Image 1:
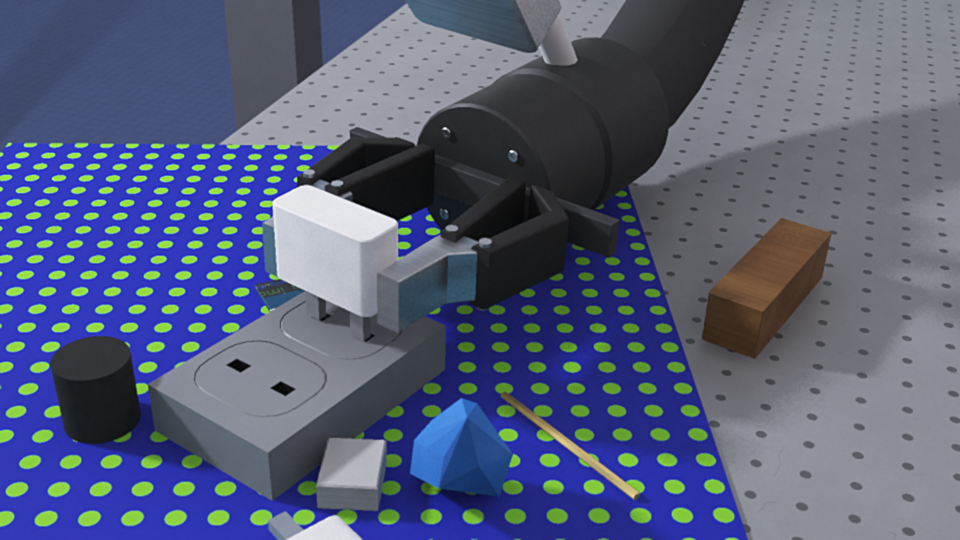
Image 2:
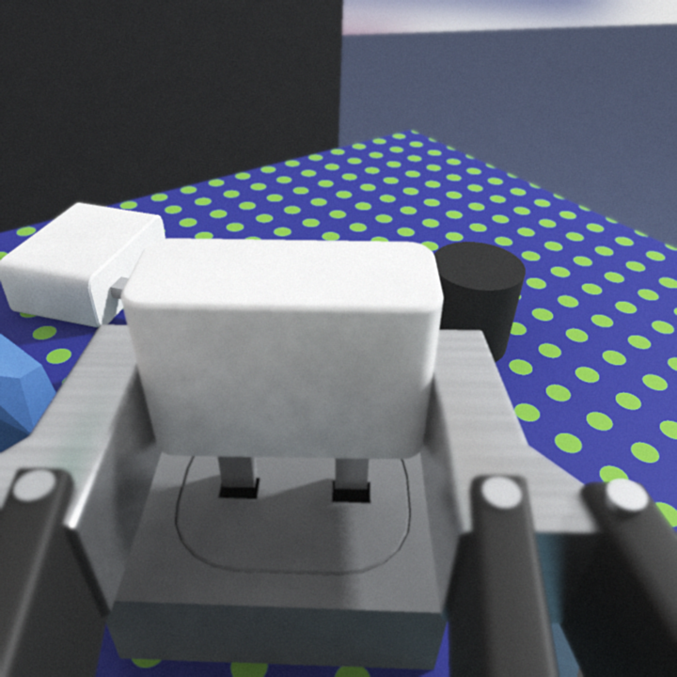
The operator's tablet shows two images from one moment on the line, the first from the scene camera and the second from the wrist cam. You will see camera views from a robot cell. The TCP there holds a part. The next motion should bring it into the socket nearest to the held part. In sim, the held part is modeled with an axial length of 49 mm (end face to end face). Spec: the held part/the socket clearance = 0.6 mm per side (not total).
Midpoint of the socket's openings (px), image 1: (341, 324)
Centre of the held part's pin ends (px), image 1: (338, 326)
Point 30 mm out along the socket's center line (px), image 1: (337, 256)
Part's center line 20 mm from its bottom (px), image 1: (336, 281)
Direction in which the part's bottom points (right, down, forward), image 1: [-0.04, 0.85, 0.52]
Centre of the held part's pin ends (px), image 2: (295, 481)
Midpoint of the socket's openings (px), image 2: (295, 489)
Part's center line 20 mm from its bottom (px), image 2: (291, 408)
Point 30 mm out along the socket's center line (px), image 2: (293, 375)
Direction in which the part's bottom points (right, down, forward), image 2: [-0.01, 0.79, 0.62]
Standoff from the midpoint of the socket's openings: 0 mm
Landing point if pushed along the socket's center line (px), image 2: (295, 482)
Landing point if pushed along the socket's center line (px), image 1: (338, 327)

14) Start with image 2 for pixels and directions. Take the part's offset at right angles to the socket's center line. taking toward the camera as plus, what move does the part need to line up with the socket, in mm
+2 mm

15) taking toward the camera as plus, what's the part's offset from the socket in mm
-2 mm

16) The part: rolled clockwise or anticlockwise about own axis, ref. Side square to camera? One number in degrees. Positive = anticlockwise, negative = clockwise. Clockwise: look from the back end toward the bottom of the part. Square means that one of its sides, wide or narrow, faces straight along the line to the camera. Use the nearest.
-6

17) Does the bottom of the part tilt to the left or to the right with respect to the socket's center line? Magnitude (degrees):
Right, 1 degree

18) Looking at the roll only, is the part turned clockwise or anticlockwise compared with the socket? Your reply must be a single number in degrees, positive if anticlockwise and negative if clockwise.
1

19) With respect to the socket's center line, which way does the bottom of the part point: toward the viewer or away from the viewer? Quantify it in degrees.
0 degrees

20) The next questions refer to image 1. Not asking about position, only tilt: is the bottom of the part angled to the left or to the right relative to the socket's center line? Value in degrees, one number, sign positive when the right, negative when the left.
-1

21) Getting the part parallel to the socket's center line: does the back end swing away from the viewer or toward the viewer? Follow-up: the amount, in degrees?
Away, 1 degree

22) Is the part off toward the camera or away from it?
toward

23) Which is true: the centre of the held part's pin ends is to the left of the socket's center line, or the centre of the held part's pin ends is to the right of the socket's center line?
Left

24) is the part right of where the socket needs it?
no
